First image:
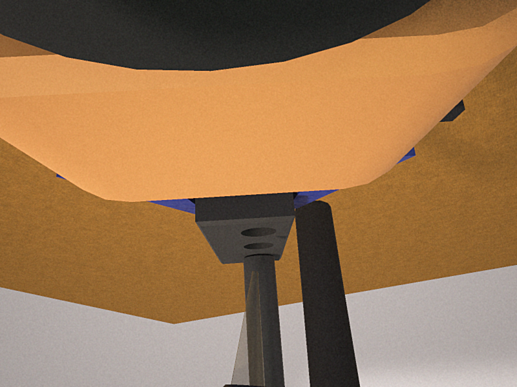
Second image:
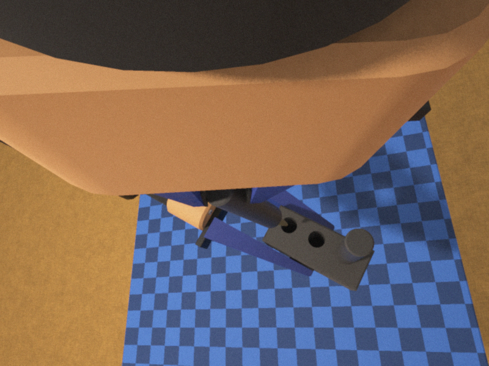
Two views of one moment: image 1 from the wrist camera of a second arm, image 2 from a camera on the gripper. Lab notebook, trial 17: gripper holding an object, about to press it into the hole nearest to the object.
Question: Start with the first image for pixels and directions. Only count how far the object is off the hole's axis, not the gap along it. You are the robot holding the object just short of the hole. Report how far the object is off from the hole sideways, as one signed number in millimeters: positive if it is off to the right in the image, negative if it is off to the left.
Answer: -2 mm

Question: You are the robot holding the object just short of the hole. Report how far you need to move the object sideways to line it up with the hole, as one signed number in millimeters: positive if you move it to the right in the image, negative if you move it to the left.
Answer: +2 mm

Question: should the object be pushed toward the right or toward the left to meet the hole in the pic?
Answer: toward the right

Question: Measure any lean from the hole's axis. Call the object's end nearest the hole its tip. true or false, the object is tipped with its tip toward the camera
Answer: false

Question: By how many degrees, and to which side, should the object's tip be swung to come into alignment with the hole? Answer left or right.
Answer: 6.8 degrees, left

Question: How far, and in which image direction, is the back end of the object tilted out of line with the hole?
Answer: 6.8° to the left
